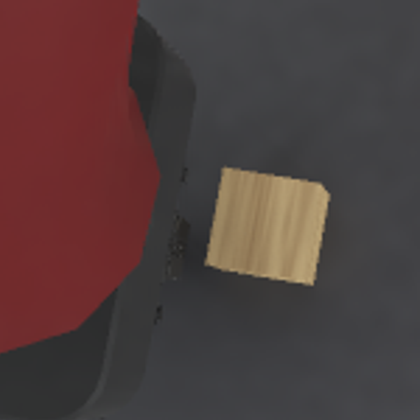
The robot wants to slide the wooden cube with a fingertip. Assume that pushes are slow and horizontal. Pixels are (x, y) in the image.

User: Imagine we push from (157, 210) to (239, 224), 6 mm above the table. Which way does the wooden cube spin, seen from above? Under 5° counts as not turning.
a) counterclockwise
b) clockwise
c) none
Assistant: c
